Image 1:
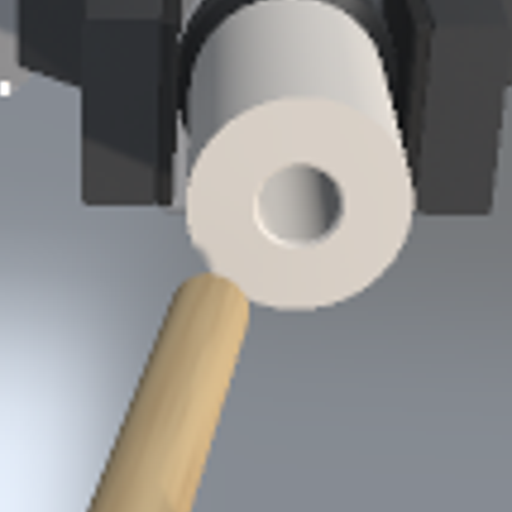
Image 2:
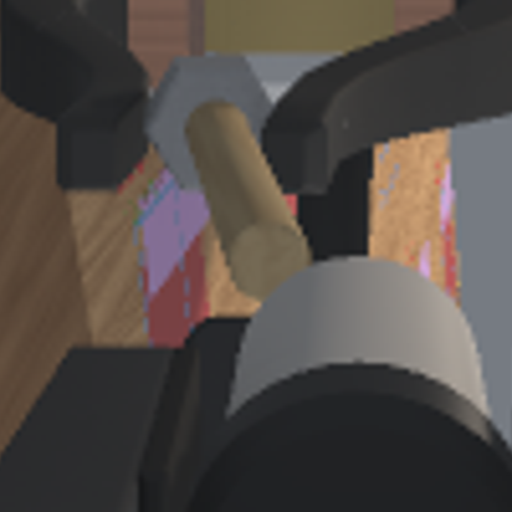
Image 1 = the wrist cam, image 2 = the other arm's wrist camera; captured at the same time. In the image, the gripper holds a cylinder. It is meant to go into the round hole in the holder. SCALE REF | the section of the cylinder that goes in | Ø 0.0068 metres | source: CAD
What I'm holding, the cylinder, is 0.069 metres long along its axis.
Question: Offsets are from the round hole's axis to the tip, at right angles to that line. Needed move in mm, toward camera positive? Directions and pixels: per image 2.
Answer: -7 mm
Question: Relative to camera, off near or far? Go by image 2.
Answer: Near
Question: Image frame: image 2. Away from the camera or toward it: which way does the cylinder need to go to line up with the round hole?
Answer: away
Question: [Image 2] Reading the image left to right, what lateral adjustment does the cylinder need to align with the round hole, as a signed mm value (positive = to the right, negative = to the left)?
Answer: +8 mm
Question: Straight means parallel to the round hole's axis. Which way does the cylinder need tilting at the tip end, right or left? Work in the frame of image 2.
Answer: Left
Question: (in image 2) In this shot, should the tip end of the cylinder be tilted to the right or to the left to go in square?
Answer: It should be tilted to the left.
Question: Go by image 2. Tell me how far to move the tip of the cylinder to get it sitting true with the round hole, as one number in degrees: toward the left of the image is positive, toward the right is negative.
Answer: 8°
